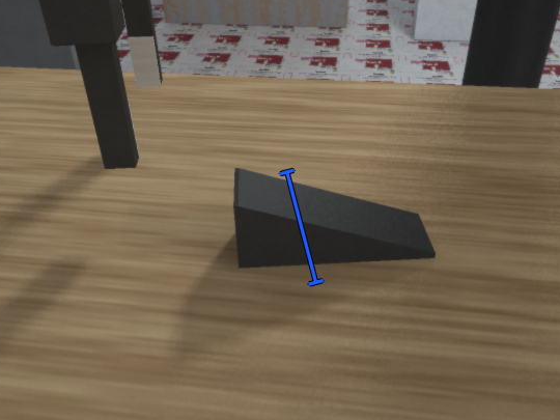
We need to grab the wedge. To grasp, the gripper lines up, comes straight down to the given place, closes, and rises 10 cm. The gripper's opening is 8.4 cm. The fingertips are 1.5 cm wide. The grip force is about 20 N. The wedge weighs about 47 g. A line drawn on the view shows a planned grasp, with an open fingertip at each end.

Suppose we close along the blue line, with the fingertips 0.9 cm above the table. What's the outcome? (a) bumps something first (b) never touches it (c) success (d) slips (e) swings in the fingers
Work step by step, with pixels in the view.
Open fingertips: [287, 172] and [315, 282]
Way in: clear.
The fingers overlap it by 1.9 cm from their tips.
Width at the pads: 2.9 cm
Once gripped, the pads press on it head-on.
Weight: about 47 g
Center of mass: [307, 223], 0.3 cm horizontally from the middle of where it's gripped
The pads can hold that.
Answer: c
